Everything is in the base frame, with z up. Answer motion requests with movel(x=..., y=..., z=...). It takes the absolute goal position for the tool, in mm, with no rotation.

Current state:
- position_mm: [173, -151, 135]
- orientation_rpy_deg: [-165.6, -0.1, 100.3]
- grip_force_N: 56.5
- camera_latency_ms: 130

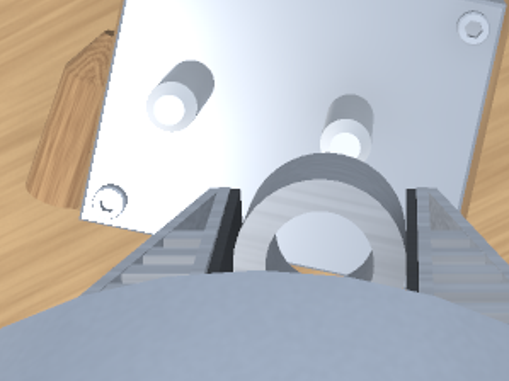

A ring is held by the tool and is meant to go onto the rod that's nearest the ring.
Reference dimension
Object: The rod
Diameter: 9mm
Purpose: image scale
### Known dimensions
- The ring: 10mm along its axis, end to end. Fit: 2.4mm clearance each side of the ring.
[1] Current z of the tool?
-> 135
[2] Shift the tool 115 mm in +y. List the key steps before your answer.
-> Now at [173, -151, 135]
Move by [0, 115, 0]
x: 173 + 0 = 173
y: -151 + 115 = -36
z: 135 + 0 = 135
Answer: movel(x=173, y=-36, z=135)
